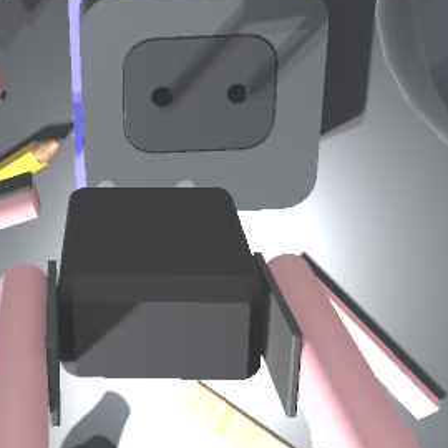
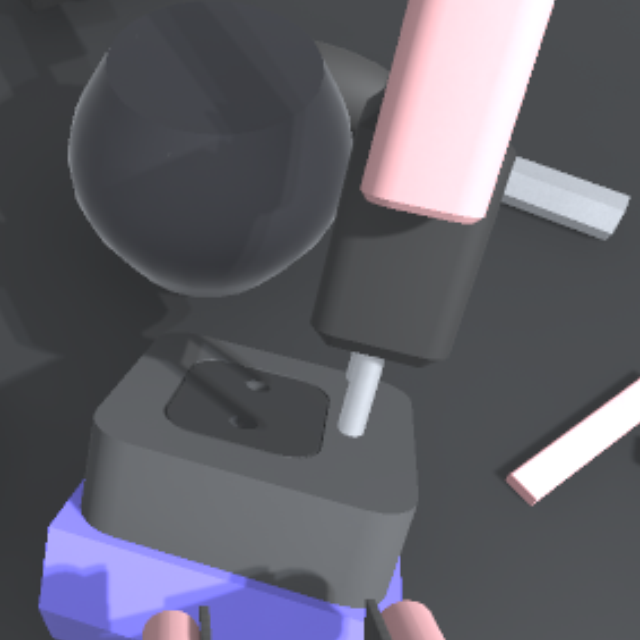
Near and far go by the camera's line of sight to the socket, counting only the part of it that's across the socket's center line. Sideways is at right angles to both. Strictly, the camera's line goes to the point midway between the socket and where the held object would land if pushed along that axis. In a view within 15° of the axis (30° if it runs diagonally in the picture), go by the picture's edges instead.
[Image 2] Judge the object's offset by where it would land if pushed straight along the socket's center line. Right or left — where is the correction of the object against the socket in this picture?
Left

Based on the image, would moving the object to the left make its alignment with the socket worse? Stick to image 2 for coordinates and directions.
No

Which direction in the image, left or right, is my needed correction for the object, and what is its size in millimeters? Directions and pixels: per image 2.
Left, 18.7 mm

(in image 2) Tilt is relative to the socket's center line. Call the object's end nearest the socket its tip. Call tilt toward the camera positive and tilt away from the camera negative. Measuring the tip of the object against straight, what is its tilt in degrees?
-5°

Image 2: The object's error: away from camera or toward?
Toward the camera.

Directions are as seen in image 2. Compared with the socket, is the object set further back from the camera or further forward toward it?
Further forward

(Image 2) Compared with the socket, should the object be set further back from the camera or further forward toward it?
Further back
